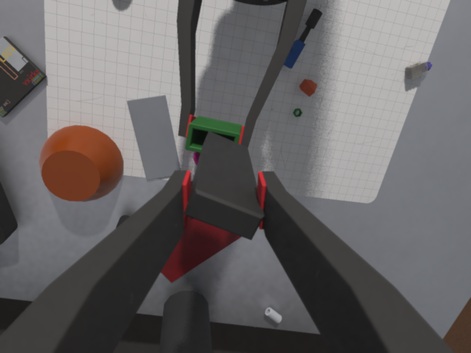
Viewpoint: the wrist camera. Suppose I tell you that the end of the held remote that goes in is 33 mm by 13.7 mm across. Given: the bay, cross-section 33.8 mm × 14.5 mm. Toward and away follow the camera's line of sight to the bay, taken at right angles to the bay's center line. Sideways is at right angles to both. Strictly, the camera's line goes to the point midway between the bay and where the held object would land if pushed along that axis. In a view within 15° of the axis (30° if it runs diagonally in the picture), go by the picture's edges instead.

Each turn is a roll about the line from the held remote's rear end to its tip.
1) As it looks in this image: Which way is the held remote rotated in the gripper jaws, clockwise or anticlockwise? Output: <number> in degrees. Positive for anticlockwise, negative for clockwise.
-23
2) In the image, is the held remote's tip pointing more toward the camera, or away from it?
Away
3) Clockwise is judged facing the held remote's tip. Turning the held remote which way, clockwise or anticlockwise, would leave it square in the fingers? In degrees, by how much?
23° clockwise
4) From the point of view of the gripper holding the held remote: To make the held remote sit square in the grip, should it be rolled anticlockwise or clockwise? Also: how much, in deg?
23° anticlockwise
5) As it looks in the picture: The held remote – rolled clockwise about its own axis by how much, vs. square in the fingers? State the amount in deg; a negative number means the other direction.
23
